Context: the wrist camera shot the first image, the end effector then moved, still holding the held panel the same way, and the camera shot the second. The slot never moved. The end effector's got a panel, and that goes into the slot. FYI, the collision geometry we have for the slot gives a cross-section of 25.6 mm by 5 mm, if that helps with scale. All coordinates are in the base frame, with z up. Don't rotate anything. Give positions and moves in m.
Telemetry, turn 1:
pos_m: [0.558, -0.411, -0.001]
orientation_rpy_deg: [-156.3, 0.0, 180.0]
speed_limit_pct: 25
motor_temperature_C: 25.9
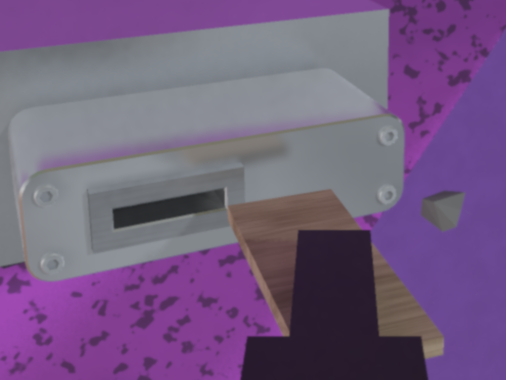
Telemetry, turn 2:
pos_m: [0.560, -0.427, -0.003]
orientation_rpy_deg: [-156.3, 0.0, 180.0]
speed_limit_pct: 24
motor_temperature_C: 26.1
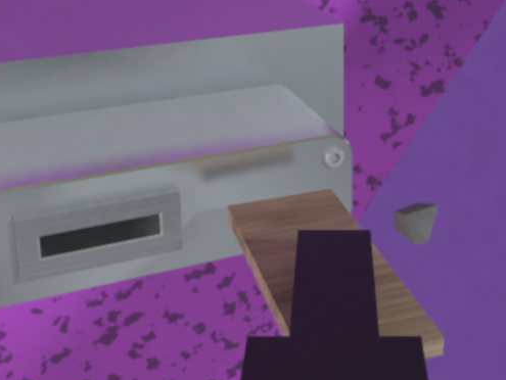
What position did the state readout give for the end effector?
[0.560, -0.427, -0.003]
